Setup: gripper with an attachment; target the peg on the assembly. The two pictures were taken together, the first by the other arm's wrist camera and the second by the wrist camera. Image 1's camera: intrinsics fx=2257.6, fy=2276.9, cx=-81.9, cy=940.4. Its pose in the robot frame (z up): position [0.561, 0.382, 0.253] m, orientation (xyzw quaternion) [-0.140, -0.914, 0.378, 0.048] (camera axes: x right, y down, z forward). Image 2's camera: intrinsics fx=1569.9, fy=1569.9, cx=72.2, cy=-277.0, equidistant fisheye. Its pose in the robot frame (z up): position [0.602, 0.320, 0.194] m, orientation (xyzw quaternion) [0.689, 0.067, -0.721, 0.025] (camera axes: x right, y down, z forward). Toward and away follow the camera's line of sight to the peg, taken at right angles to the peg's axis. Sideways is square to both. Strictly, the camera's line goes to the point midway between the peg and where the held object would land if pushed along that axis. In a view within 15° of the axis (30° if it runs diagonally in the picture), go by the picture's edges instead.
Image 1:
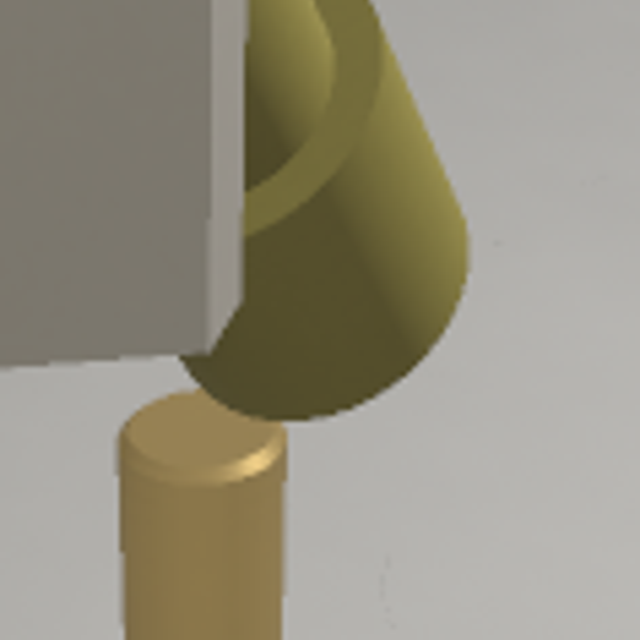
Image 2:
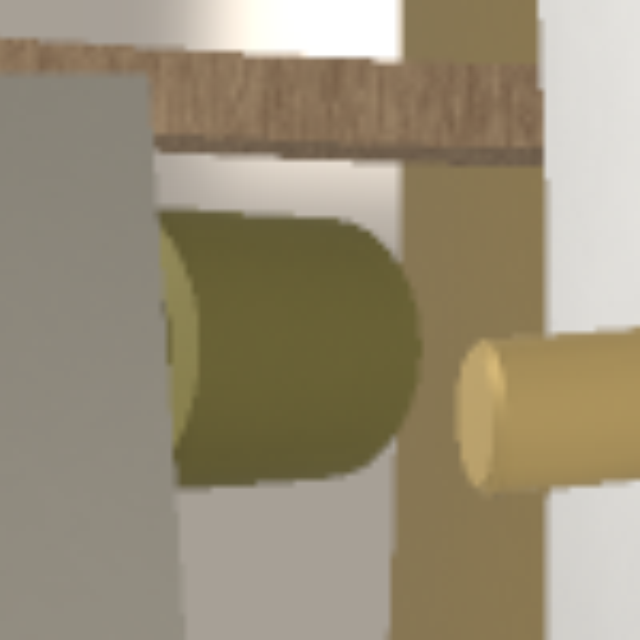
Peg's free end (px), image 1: [201, 427]
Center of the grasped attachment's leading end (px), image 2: [325, 348]
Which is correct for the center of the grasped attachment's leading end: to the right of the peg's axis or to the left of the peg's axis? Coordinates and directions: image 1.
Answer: Right
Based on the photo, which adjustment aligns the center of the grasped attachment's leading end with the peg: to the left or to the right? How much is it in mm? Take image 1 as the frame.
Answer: Left, 7.7 mm
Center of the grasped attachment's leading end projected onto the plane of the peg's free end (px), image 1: [314, 420]
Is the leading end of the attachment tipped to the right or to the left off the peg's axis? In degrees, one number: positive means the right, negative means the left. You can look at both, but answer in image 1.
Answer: 19
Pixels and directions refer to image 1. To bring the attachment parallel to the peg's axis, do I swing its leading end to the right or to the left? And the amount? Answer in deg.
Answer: Left, 19°
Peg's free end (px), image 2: [474, 418]
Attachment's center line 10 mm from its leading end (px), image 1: [271, 199]
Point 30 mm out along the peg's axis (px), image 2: [61, 432]
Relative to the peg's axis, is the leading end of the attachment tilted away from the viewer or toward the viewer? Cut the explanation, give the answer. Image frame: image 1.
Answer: Away
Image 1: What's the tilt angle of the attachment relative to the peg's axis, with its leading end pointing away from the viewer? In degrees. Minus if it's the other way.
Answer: 29
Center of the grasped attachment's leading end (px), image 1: [318, 284]
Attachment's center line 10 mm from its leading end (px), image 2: [225, 349]
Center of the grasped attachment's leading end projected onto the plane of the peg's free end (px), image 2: [455, 341]
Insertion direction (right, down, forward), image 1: [0.09, 0.72, 0.69]
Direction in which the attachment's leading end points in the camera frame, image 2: [0.82, 0.24, 0.52]
